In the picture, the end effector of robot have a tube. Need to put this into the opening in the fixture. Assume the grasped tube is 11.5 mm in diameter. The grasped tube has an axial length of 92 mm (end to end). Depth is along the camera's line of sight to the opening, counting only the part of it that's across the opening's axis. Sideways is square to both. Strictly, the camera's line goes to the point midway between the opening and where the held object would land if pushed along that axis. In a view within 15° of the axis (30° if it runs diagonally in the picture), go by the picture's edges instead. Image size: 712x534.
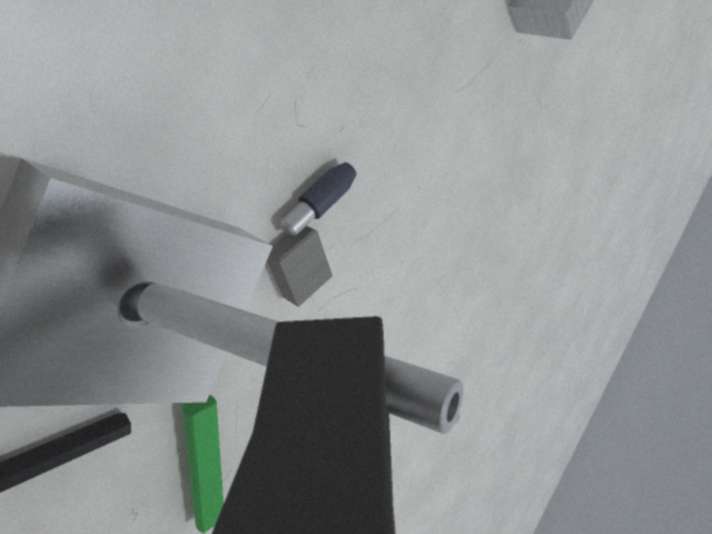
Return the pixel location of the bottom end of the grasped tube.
[154, 302]

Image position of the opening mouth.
[142, 304]

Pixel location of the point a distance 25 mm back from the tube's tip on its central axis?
[216, 324]

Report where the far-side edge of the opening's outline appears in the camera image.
[154, 314]

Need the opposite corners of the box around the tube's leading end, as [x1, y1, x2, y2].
[137, 283, 170, 321]

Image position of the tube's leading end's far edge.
[166, 312]

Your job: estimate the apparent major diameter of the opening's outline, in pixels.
44

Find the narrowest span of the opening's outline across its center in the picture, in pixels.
33

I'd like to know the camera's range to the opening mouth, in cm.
18.2 cm

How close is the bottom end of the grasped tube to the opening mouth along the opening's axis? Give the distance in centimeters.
1.14 cm

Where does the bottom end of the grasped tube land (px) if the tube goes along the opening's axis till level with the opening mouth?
[135, 287]

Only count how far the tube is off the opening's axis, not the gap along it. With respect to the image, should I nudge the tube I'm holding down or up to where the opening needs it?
down

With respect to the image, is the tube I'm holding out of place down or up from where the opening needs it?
up

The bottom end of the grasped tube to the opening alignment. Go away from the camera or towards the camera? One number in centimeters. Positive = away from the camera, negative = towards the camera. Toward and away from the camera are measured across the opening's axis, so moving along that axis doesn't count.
0.63

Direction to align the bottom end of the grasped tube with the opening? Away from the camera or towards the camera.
Away

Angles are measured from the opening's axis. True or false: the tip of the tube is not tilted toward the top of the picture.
True

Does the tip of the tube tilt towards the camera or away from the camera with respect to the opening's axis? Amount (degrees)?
0.9 deg towards
